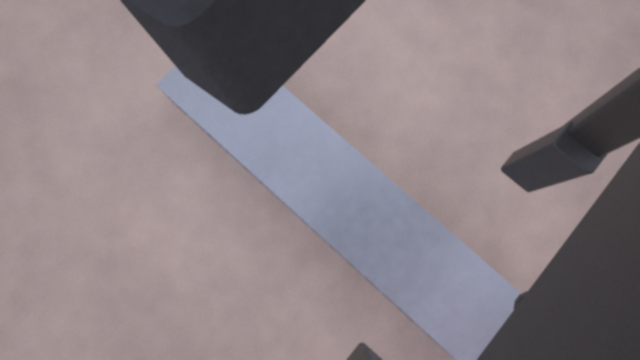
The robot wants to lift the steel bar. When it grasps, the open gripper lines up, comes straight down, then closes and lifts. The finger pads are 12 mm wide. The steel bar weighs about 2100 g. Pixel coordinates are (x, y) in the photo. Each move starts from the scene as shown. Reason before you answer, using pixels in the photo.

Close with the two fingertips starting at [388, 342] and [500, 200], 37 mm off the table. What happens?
Way in: clear.
Between the pads: nothing. They close 8 mm short of it.
Answer: The fingers miss it, and close on air.

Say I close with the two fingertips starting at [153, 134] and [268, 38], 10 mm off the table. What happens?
Way in: clear.
The fingers overlap it by 19 mm from their tips.
Width at the pads: 45 mm
Once gripped, the pads press on it about 5° from head-on.
Weight: about 2100 g
Center of mass: [332, 191], 92 mm horizontally from the middle of where it's gripped
That's more twist than the pads can resist.
Answer: It swings in the fingers, since they grip too far from its center of mass.
